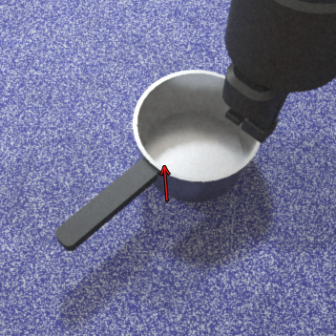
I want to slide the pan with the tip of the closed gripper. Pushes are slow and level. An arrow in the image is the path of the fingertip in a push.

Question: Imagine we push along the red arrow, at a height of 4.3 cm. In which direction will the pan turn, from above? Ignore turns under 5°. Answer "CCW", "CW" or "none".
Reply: CW
